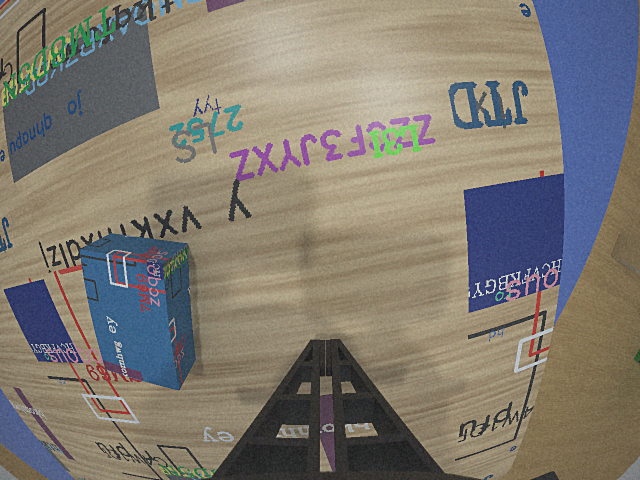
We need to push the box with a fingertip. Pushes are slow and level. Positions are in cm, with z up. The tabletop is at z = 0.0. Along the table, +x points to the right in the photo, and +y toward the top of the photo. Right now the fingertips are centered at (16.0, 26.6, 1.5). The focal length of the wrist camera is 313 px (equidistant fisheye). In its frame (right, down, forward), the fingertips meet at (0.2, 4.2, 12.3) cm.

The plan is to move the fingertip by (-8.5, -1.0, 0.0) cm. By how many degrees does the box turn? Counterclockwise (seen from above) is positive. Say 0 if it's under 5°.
-40
